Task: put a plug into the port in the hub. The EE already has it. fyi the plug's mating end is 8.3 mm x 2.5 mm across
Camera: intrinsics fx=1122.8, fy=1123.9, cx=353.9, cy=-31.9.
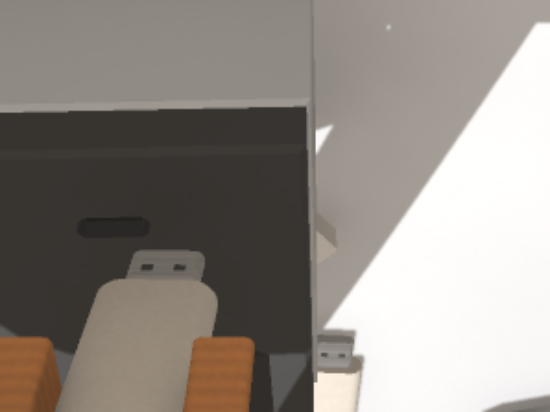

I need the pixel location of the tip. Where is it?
(169, 258)
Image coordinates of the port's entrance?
(113, 227)
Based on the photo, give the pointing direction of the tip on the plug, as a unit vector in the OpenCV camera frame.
[0.02, -0.38, 0.92]
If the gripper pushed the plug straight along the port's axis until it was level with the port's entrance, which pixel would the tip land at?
(173, 234)
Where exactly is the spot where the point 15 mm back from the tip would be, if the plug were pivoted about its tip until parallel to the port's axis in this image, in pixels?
(152, 358)
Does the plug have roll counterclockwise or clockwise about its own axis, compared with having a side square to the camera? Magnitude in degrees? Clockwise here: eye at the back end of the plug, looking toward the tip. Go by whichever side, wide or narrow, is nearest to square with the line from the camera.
Counterclockwise, 17°
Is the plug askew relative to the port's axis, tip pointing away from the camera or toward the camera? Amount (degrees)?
Away, 4°
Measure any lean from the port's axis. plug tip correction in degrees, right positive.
-4
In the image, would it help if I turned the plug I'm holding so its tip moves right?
No
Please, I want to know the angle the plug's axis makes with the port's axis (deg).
6°
